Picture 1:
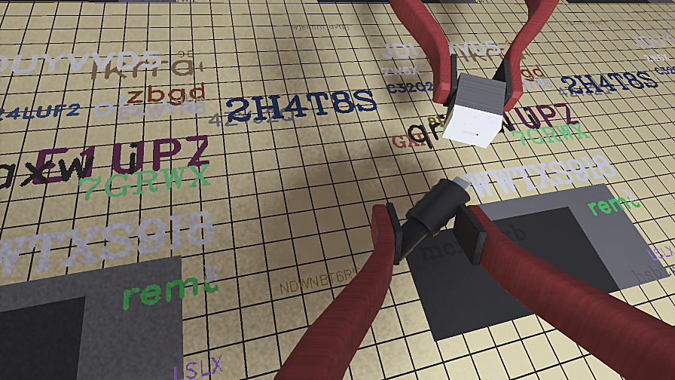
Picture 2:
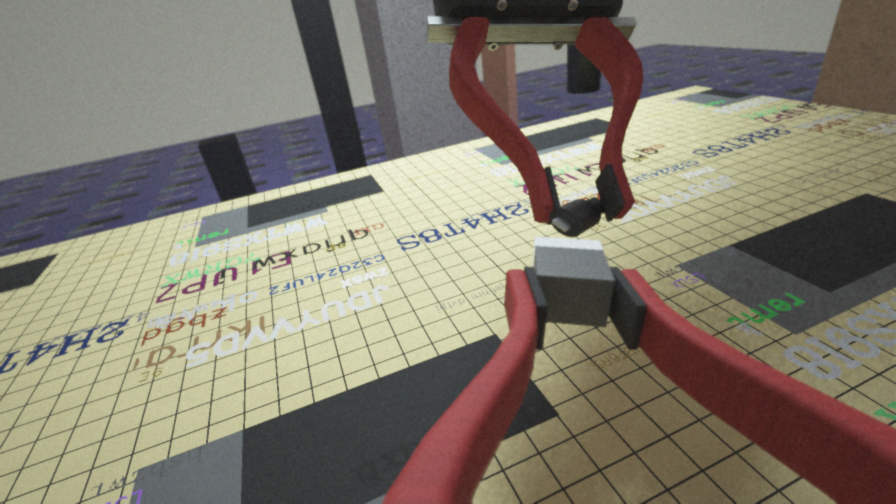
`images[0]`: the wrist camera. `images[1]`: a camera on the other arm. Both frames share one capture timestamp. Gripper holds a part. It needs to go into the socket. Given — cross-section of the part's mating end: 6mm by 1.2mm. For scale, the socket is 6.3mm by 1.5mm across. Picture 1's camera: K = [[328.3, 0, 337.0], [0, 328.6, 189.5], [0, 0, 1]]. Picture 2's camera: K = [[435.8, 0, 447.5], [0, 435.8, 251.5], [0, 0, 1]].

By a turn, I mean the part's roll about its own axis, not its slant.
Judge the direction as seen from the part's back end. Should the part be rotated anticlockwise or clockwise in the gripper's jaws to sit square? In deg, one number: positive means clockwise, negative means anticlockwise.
25
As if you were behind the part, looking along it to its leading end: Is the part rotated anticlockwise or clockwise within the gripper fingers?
anticlockwise
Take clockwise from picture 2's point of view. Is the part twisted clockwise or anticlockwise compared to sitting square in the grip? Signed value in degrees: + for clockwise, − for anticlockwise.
25
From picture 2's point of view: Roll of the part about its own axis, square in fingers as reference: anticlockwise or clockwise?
clockwise
